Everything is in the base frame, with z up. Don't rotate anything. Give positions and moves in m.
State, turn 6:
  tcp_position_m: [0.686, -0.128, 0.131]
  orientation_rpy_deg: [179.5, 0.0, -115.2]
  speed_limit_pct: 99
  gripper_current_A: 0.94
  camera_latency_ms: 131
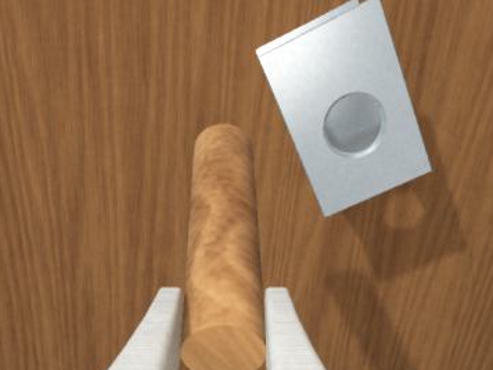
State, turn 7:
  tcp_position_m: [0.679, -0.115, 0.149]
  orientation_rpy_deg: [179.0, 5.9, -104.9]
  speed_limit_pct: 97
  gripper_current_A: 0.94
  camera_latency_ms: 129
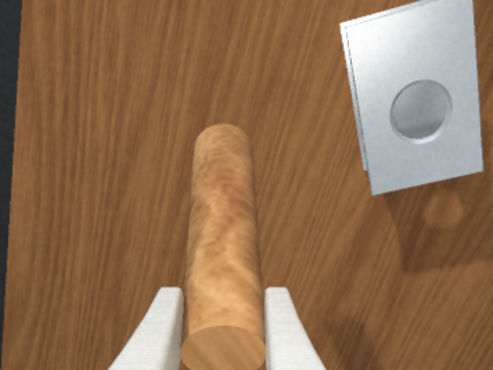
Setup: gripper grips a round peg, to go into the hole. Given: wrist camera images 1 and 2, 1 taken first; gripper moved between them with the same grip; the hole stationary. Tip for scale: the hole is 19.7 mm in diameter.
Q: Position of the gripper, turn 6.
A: [0.686, -0.128, 0.131]

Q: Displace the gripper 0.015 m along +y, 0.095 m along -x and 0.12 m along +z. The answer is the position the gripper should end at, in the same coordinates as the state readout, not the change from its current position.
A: [0.584, -0.100, 0.269]
